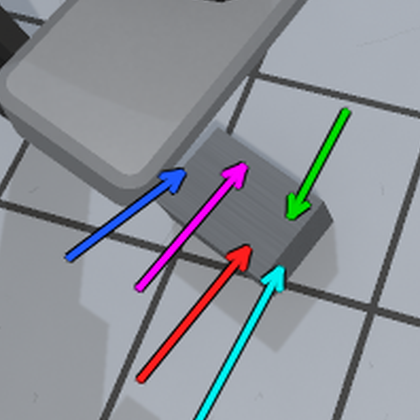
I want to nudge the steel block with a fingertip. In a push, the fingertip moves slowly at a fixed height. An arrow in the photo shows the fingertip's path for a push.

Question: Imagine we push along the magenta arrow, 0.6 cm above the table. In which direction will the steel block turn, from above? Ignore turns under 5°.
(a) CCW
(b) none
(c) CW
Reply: c
